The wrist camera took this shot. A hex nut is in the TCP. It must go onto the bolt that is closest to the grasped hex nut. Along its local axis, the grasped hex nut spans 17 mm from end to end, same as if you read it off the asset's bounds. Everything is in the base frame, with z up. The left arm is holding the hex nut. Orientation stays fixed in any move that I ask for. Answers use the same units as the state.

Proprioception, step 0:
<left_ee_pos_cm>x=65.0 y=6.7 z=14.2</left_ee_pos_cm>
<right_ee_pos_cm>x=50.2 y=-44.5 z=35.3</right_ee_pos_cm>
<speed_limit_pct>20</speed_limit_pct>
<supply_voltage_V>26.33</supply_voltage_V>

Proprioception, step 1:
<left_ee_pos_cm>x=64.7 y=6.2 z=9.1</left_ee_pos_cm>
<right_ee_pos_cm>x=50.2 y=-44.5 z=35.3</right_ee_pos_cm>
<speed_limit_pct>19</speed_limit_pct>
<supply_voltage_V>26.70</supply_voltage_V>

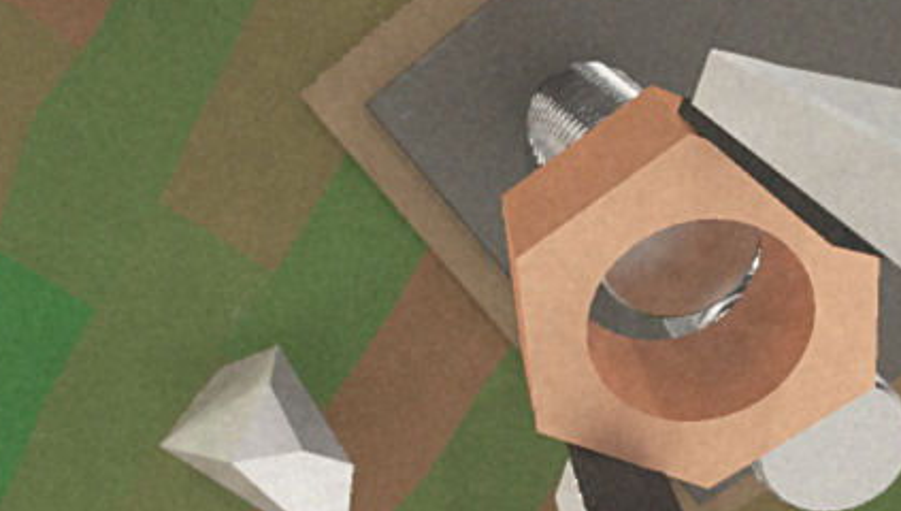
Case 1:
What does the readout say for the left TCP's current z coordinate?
9.1
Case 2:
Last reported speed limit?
19%
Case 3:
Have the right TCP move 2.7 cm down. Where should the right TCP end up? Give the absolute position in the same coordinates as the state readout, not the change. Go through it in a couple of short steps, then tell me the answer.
Now at x=50.2 y=-44.5 z=35.3
Move by x=0.0 y=0.0 z=-2.7
x: 50.2 + 0.0 = 50.2
y: -44.5 + 0.0 = -44.5
z: 35.3 - 2.7 = 32.6
So: x=50.2 y=-44.5 z=32.6
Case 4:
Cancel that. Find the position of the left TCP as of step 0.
x=65.0 y=6.7 z=14.2
